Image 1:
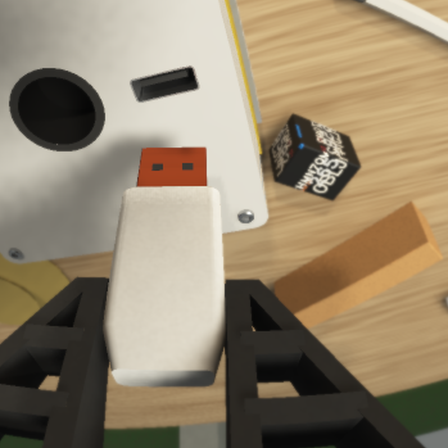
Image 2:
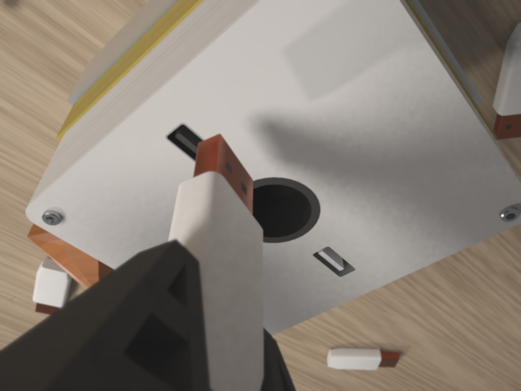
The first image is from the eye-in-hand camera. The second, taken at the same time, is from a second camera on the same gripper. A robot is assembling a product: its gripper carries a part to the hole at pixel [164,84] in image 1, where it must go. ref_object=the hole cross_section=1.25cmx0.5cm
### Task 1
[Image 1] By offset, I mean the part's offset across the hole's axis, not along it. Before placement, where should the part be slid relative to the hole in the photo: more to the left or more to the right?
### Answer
It should be slid more to the left.
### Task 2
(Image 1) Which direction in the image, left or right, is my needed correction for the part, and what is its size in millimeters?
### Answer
Left, 3 mm
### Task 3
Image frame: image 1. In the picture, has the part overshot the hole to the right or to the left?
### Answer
It has overshot to the right.
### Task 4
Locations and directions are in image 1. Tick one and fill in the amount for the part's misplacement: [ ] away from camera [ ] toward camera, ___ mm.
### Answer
Away from camera, 8 mm
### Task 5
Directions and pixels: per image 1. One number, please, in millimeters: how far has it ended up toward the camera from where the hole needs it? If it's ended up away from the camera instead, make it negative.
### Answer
-8 mm
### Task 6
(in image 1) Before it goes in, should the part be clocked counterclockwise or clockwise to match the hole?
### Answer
counterclockwise
